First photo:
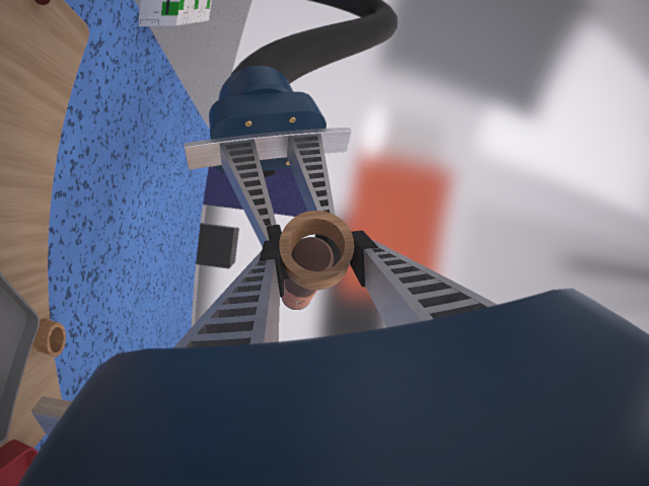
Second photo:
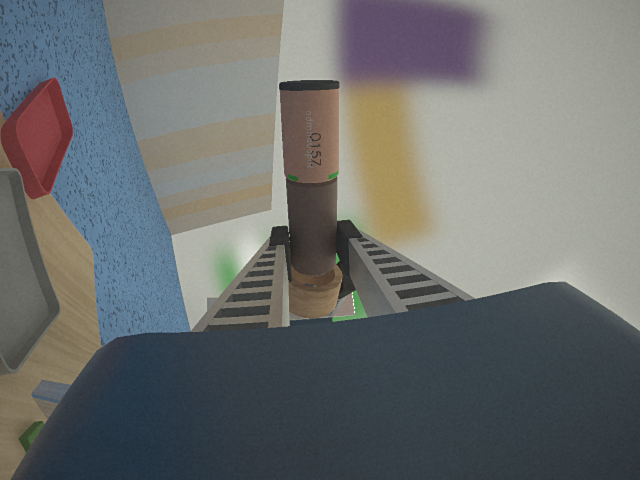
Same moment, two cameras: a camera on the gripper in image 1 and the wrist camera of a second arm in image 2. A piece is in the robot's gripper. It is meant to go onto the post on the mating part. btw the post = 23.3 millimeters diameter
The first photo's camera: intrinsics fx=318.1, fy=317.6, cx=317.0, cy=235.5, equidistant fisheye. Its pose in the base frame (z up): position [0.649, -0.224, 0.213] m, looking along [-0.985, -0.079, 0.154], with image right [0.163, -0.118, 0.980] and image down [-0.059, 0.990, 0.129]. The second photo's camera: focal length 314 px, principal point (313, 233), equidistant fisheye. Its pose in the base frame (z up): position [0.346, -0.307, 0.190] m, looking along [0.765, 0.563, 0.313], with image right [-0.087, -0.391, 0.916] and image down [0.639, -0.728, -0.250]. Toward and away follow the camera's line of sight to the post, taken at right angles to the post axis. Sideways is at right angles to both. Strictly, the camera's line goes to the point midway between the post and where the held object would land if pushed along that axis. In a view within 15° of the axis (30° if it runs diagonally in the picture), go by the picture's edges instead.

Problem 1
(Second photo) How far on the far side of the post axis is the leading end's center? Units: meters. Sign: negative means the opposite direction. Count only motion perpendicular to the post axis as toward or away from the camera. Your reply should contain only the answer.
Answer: 0.0038

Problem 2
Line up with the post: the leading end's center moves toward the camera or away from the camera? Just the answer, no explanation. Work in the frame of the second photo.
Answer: toward

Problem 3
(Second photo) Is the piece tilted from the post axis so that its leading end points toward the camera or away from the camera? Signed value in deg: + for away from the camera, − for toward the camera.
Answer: 0

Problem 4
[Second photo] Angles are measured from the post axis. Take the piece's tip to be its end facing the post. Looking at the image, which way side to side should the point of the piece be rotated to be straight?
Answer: Left

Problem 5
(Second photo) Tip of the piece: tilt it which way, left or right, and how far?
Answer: 8° to the left
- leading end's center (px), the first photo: (316, 257)
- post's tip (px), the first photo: (312, 255)
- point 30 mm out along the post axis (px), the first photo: (322, 232)
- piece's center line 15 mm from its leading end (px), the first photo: (316, 247)
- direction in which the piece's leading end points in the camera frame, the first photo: [-0.02, 0.37, 0.93]
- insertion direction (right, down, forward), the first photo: [-0.16, 0.40, 0.90]
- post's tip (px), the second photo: (313, 264)
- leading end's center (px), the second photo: (312, 271)
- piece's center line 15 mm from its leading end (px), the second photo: (309, 292)
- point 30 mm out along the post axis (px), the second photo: (314, 305)
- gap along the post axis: 0.0075 m
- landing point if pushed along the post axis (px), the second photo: (312, 260)
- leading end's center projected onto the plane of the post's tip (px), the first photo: (313, 262)

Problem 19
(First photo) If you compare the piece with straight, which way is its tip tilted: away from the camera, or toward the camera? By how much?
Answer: Away from the camera, 5 degrees

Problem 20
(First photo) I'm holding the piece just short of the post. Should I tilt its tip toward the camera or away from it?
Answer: Toward the camera.
